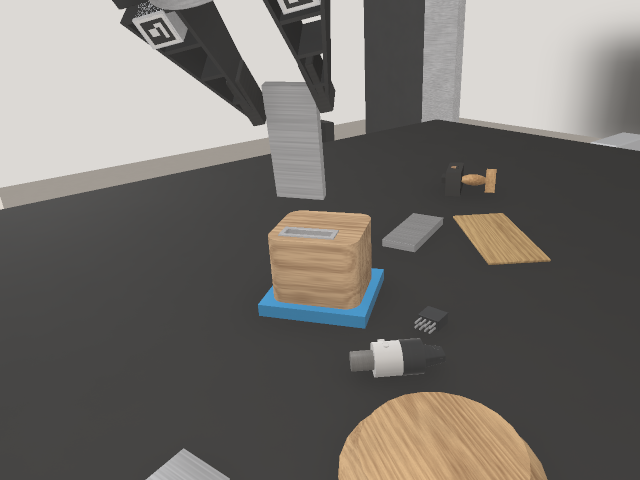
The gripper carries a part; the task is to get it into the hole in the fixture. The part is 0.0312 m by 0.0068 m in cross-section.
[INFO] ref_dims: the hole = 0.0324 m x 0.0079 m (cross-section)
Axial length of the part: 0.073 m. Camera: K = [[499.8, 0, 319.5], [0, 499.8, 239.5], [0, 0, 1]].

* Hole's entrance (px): (308, 232)
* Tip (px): (301, 195)
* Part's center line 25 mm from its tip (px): (297, 160)
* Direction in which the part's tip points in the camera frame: [0.07, 0.81, 0.59]
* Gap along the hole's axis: 29 mm
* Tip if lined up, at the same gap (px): (305, 192)
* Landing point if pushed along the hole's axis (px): (304, 236)

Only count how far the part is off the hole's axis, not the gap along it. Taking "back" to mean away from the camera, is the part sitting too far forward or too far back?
too far forward

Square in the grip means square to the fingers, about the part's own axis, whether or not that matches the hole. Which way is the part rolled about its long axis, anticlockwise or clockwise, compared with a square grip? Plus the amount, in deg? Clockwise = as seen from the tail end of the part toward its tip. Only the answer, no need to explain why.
Clockwise, 2°

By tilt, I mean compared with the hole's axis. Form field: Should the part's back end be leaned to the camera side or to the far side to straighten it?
The back end should be leaned 12° to the far side.

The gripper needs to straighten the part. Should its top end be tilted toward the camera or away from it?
away

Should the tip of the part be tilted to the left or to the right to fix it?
The tip should be tilted to the left.

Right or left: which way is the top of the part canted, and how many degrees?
Left, 2 degrees
